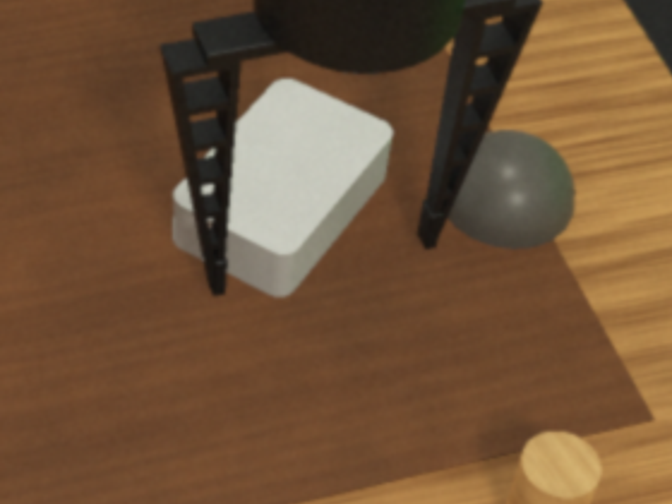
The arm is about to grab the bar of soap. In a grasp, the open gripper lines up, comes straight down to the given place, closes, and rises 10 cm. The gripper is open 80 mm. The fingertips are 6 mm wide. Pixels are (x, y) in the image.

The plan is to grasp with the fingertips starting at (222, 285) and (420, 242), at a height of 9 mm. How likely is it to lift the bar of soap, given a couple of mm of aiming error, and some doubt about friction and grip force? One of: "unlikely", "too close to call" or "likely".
unlikely
